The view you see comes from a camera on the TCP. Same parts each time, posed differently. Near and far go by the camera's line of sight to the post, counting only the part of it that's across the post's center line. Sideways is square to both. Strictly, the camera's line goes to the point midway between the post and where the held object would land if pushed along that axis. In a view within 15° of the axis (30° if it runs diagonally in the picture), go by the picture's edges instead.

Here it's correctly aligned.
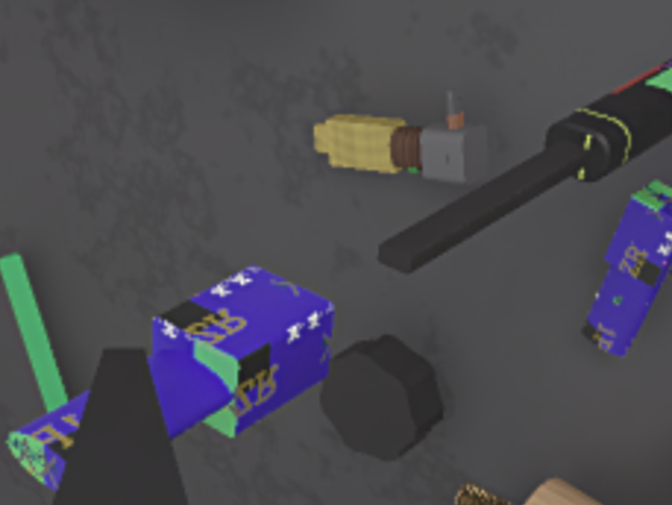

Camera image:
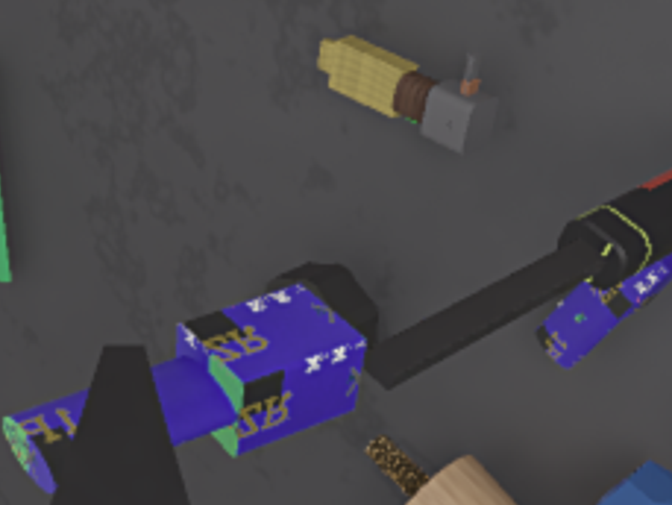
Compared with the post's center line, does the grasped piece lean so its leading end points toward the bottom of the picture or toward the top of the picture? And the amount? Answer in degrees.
6° down
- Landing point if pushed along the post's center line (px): (365, 326)
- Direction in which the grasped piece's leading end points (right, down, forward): [0.86, -0.29, 0.43]
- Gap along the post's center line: 0.0073 m

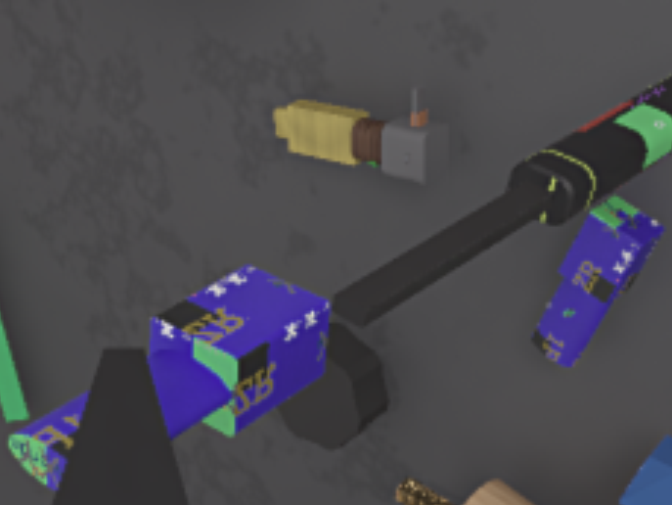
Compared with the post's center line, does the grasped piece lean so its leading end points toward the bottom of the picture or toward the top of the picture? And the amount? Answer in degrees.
1° up
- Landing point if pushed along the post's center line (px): (340, 286)
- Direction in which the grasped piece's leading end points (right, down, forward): [0.69, -0.39, 0.61]
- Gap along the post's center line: 0.0116 m
